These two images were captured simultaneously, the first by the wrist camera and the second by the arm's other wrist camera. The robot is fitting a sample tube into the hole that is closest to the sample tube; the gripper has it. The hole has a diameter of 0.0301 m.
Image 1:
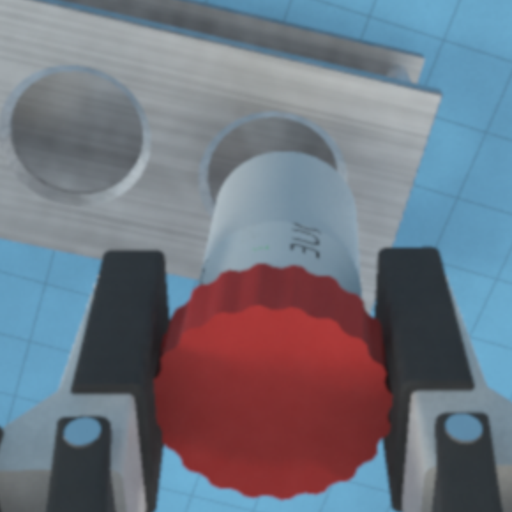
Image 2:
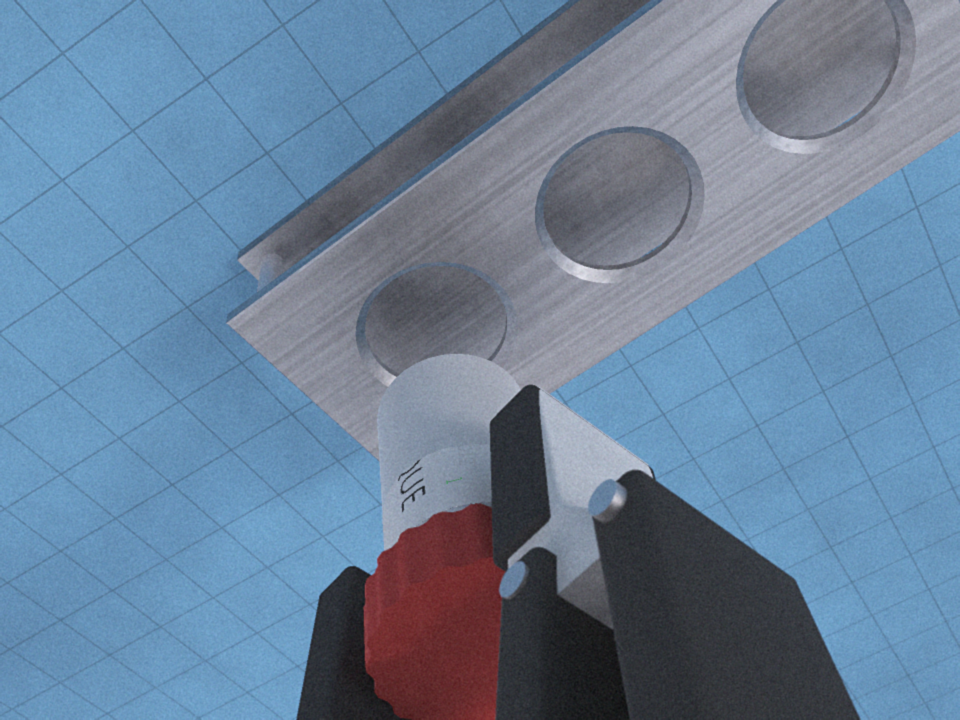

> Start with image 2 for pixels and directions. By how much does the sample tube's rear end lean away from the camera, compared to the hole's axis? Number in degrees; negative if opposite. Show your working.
Tip at (451, 415)
50 mm back along its center line: (482, 599)
If it were straight, that would be at (479, 614)
The difference has a component of 14.0 px closer to the camera
At about 4.46 px/mm, that's 14.0 / 4.46 = 3.1 mm
Its rear end leans asin(3.1 / 50) = 4° that way, so its tip points farther from the camera
Answer: -4
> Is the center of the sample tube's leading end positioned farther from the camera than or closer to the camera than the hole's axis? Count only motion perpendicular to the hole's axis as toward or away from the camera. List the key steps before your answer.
Image 2: tip at (451, 415), hole at (437, 333)
Image 1: tip at (285, 212), hole at (272, 181)
Let g be the gap along the axis, d the offset away from image 2's camera, and s the offset to the right in image 2
s ≈ 0.5 mm
In image 2 it looks 16.0 mm out along the axis: 0.55 g + 0.84 d = 16.0
In image 1 it looks 6.5 mm out along the axis: 0.42 g - 0.64 d - 0.65 s = 6.5
Solving: g = 22.7 mm, d = 4.2 mm
Answer: Farther
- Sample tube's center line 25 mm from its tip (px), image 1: (281, 278)
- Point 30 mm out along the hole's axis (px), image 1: (273, 244)
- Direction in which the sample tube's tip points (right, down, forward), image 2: [-0.12, -0.51, 0.85]
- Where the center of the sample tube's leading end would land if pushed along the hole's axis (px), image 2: (442, 349)
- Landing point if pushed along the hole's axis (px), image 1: (284, 167)
